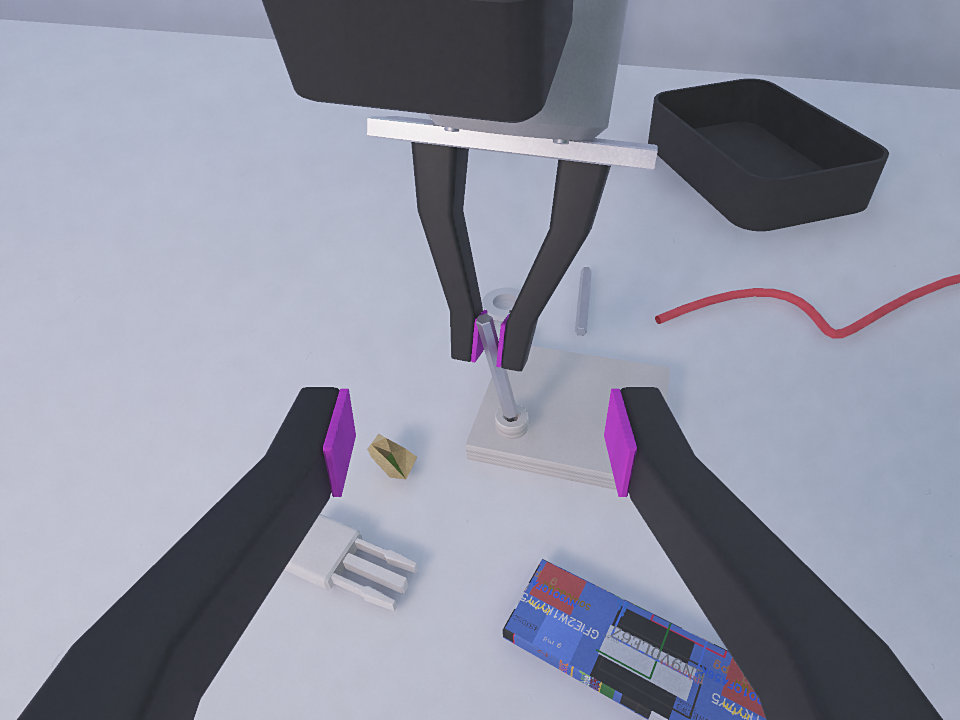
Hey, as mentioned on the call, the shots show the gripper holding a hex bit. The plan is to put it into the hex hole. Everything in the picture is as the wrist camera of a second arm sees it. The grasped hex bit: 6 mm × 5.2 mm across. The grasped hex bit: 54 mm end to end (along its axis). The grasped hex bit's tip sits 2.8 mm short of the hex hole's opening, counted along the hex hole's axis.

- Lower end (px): (510, 413)
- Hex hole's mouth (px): (511, 415)
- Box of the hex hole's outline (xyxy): [504, 409, 518, 420]
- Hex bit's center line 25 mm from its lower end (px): (499, 373)
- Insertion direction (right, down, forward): [0.05, 0.73, 0.69]
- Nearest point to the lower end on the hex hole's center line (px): (511, 410)
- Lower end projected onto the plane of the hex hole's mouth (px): (510, 417)
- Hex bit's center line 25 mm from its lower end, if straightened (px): (509, 369)

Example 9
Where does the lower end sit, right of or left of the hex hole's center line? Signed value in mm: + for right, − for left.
0

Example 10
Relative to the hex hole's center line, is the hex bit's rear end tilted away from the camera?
No

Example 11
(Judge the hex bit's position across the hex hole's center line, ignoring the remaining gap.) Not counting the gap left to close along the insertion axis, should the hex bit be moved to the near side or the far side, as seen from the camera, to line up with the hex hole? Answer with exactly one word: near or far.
far

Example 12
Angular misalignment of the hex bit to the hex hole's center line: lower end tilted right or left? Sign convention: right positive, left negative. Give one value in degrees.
9

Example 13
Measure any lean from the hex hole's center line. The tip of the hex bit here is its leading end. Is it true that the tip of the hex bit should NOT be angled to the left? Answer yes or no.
no
